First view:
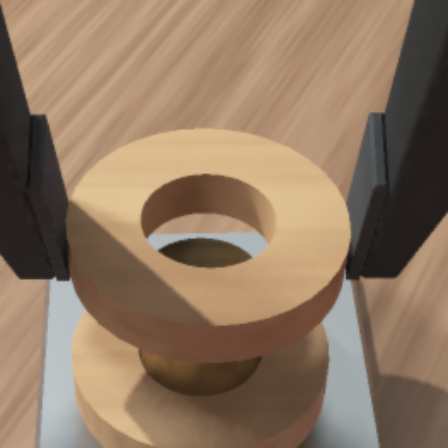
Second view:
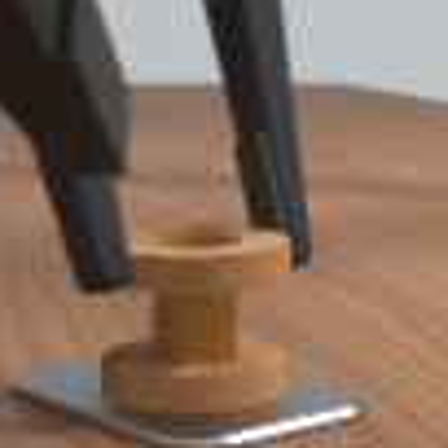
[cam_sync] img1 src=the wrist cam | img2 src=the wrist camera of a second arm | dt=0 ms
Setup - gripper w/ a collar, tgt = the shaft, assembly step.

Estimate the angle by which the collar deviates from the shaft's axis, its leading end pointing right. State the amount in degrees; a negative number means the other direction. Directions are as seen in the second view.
1

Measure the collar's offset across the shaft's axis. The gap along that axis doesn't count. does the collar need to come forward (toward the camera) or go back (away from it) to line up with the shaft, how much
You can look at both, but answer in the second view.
back, 1.8 mm

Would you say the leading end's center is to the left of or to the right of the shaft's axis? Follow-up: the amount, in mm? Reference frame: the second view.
0.4 mm right
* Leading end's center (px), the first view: (206, 258)
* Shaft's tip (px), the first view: (201, 282)
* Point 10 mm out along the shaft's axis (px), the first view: (202, 227)
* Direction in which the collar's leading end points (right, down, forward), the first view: [-0.03, 0.68, 0.74]
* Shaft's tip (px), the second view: (194, 289)
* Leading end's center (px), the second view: (196, 276)
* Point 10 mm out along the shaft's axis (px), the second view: (194, 238)
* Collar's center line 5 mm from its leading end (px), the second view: (196, 251)
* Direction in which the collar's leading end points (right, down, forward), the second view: [0.00, 0.99, 0.14]
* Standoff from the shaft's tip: 2.7 mm
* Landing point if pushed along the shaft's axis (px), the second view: (196, 290)
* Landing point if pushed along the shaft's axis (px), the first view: (206, 273)
